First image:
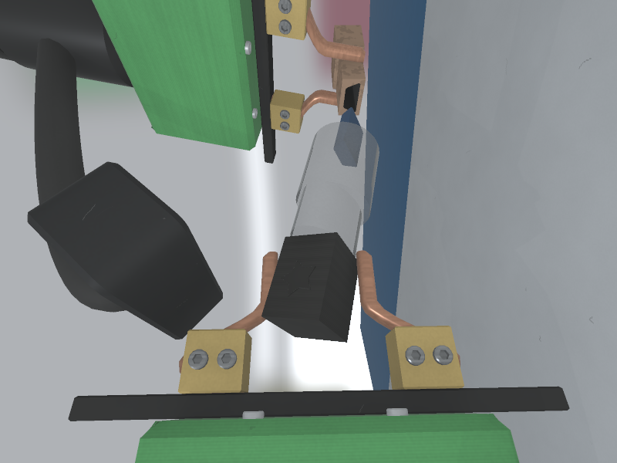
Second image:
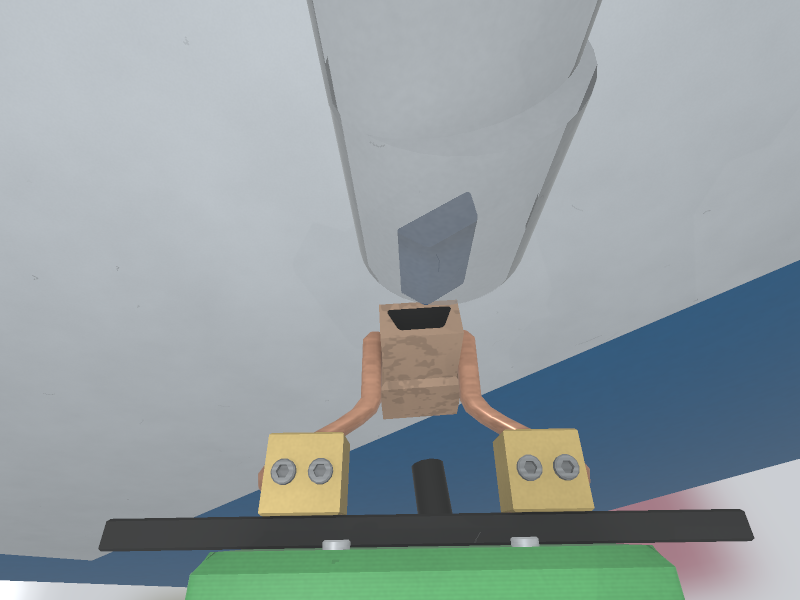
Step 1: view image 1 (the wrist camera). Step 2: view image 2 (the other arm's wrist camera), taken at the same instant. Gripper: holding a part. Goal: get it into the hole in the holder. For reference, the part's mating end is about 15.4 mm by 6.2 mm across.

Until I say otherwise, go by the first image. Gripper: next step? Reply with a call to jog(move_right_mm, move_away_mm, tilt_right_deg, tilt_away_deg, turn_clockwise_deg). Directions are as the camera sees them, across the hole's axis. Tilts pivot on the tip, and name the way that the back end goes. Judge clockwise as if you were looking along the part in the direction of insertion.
jog(0.9, -3.4, 13, 5, 29)
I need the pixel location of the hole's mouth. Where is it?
x=351, y=98
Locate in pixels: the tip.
x=351, y=121
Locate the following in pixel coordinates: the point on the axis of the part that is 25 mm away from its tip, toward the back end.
x=343, y=160
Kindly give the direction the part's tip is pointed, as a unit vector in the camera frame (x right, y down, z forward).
[0.21, -0.84, 0.49]
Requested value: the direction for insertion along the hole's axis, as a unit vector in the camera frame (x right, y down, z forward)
[-0.02, -0.88, 0.47]
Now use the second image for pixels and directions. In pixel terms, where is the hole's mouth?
x=420, y=318
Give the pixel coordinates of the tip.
x=437, y=284
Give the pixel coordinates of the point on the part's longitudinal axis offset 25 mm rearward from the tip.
x=444, y=209
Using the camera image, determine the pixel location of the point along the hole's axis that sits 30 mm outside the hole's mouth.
x=422, y=217
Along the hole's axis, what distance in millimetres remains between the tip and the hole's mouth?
12 mm
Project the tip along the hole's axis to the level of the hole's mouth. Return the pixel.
x=434, y=317
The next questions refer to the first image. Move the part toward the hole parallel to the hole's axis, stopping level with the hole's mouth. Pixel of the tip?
x=349, y=104
